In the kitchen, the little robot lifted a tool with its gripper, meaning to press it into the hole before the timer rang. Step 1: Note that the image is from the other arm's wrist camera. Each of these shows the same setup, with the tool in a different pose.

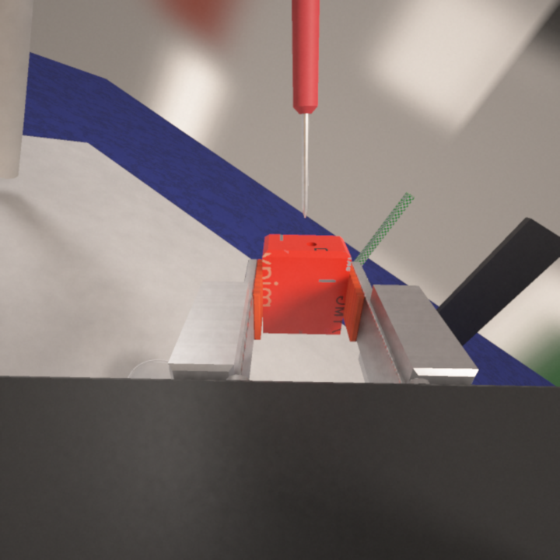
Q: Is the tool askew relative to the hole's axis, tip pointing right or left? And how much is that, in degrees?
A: right, 4°

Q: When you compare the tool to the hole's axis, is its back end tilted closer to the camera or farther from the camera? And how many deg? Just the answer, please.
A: farther, 5°

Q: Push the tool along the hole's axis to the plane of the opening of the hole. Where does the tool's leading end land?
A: x=303, y=242

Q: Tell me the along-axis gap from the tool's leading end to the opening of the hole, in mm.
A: 9.2 mm

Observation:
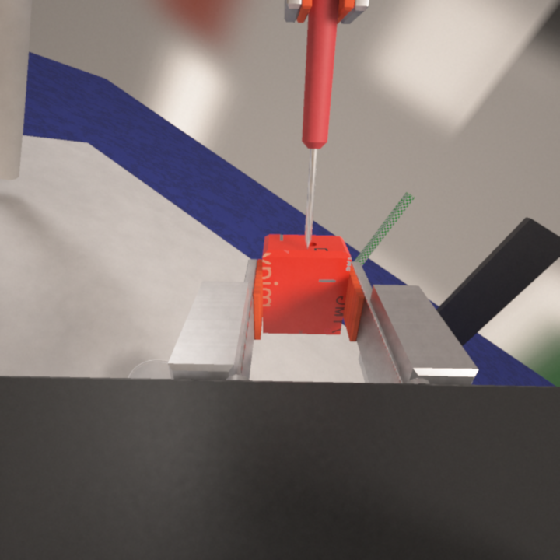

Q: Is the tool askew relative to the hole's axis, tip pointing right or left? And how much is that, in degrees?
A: 0°

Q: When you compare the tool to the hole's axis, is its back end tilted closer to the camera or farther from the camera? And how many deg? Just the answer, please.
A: farther, 3°

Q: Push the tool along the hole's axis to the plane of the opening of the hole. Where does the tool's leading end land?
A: x=307, y=249

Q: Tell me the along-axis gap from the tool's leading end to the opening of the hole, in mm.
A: 0.2 mm

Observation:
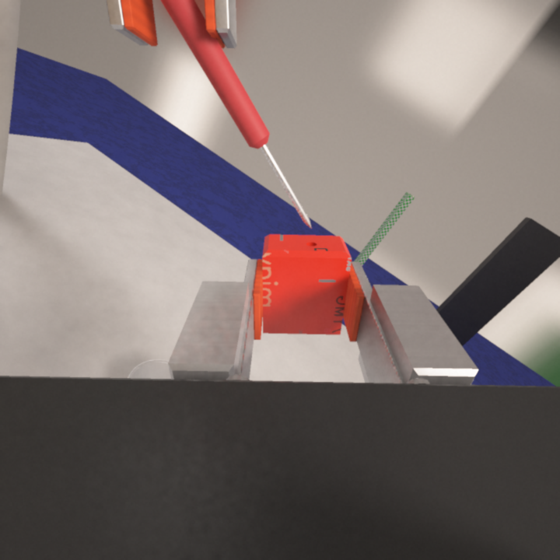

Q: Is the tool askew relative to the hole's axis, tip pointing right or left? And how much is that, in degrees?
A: right, 32°

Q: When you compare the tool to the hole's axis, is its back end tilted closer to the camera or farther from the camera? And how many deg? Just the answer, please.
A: closer, 4°

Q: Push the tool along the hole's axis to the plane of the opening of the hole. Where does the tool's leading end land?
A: x=310, y=240

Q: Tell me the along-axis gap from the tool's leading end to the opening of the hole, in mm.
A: 4.9 mm

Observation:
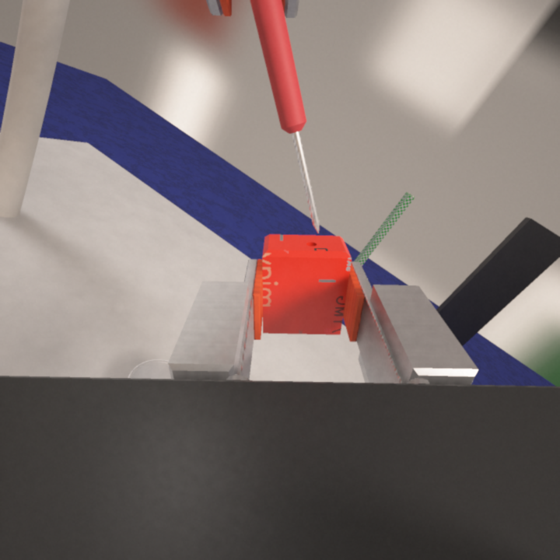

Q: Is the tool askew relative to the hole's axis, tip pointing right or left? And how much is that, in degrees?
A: right, 17°

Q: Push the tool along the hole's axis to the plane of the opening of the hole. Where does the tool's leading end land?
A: x=317, y=249

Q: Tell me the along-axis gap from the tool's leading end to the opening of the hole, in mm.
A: 5.9 mm

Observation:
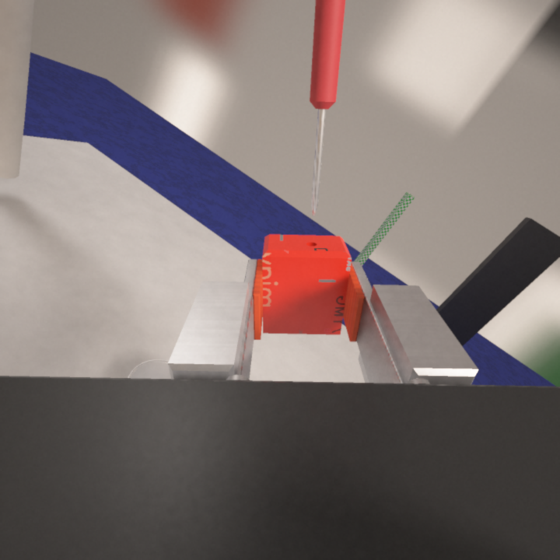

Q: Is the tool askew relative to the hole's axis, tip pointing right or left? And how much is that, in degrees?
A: 0°

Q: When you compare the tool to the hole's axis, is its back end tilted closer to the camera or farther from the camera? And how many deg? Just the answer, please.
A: 0°

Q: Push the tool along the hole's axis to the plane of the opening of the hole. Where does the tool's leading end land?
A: x=311, y=244

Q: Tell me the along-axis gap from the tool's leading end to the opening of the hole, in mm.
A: 10.6 mm

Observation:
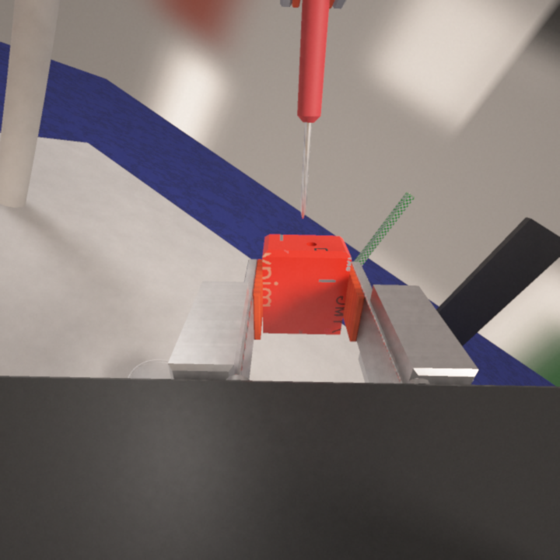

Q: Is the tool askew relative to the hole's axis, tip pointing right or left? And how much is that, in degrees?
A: 0°

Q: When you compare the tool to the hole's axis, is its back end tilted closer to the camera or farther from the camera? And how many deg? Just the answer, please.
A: 0°

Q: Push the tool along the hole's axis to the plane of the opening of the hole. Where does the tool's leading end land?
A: x=301, y=234

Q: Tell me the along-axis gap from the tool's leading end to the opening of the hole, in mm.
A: 6.5 mm

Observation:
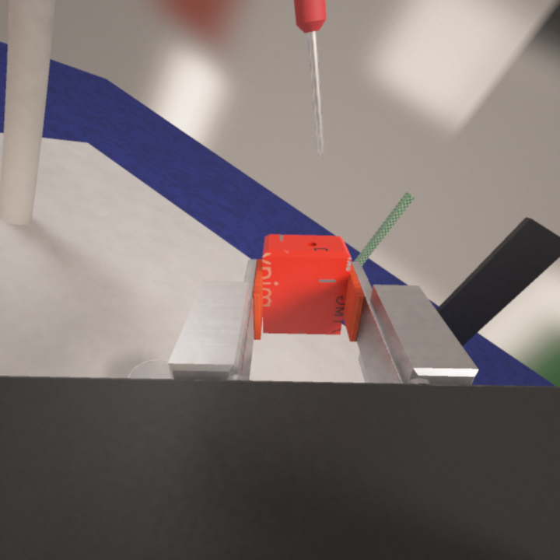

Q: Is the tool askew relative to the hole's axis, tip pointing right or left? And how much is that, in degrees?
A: right, 9°

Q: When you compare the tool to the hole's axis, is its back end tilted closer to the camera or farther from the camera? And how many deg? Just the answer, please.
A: closer, 8°

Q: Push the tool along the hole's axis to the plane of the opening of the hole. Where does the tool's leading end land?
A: x=314, y=244

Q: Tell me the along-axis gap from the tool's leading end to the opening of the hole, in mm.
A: 28.6 mm

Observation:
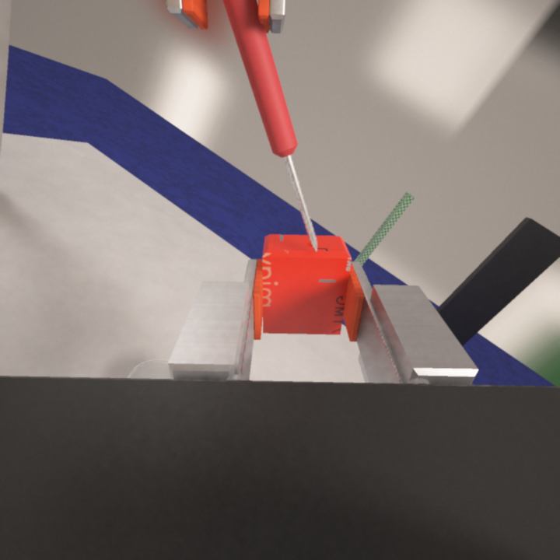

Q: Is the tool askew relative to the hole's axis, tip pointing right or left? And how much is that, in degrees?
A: right, 20°

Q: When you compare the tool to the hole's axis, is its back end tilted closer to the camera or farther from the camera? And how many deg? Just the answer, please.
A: closer, 3°

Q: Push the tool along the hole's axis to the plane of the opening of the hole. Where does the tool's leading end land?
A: x=316, y=253

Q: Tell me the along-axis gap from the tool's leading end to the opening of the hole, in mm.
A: 0.6 mm
